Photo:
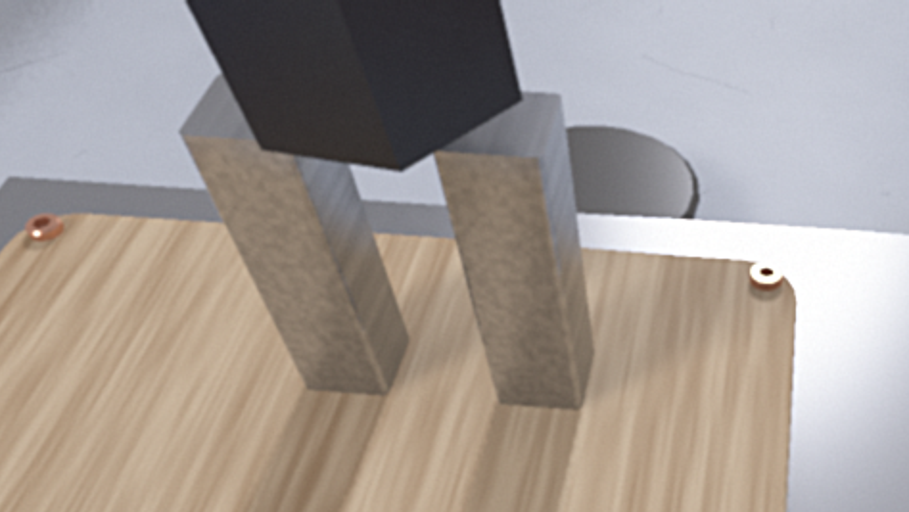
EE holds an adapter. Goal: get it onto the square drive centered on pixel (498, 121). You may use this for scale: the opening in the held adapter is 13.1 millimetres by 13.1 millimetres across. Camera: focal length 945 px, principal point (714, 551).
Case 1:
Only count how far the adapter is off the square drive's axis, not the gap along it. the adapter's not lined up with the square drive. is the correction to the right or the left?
to the right

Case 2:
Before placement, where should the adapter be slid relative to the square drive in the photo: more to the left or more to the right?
It should be slid more to the right.

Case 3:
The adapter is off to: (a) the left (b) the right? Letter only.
a

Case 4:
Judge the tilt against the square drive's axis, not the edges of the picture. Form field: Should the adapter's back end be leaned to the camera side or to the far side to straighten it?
The back end should be leaned 2° to the far side.

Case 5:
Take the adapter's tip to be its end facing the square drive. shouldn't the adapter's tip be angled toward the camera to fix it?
yes

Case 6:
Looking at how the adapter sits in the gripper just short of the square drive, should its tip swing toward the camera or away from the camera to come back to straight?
Its tip should swing 2° toward the camera.

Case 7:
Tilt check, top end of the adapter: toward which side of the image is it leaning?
Left

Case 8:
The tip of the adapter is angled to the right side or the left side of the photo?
It is angled to the right side.

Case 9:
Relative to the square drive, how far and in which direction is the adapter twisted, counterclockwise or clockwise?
It's twisted 20° counterclockwise.

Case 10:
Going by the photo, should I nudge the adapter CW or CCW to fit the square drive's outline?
Nudge it 20° CW.

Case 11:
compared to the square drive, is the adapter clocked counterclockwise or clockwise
counterclockwise

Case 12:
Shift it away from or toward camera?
Away

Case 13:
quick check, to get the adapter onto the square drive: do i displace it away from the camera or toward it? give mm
away from the camera, 2.3 mm

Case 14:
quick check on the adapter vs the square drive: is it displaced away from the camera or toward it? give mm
toward the camera, 2.3 mm
